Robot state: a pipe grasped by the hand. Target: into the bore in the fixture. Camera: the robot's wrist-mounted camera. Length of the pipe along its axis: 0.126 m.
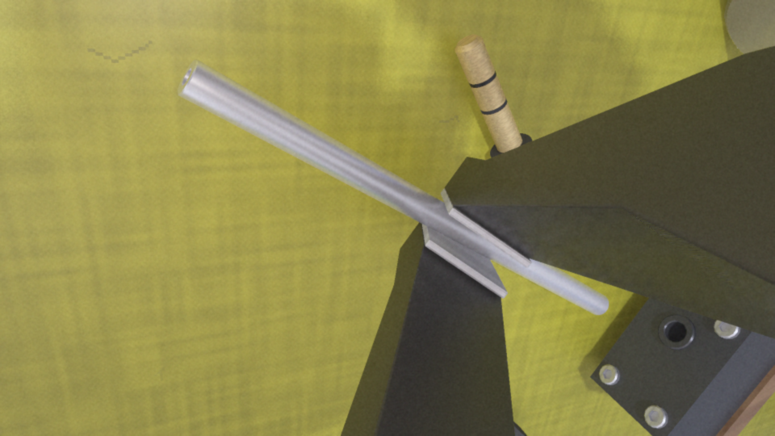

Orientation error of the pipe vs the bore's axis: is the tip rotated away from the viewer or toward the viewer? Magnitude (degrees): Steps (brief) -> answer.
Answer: If it were straight, the pipe would be seen about 33° from end-on
It's seen about 31° from end-on
Its tail end leans 33 - 31 = 2° toward the viewer, so its tip points away from the viewer
Answer: Away, 2°
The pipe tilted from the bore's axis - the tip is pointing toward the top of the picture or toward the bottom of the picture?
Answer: Down
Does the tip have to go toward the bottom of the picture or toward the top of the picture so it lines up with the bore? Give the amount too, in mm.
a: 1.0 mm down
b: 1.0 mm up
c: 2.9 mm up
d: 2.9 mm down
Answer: c
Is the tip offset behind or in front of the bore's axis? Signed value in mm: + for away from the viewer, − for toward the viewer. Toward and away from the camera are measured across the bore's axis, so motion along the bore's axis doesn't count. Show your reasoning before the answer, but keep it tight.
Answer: Tip at [598, 304], bore at [675, 331]
Gap along the axis ≈ 34.2 mm
Pushed straight in, it lands at [655, 331]
Its miss has a component of 17.8 px away from the viewer
Scale that way ≈ 3.17 px/mm
Offset = 17.8 / 3.17 = 5.6 mm
Answer: 5.6
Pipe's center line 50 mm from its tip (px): [493, 246]
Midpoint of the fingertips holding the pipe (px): [465, 226]
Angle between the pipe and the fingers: 61°
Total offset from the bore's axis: 6.3 mm
